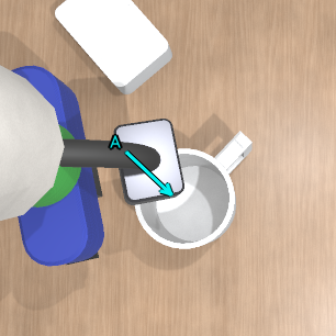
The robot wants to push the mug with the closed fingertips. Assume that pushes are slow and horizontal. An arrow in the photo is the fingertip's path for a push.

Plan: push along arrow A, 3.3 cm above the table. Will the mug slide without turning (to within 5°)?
No
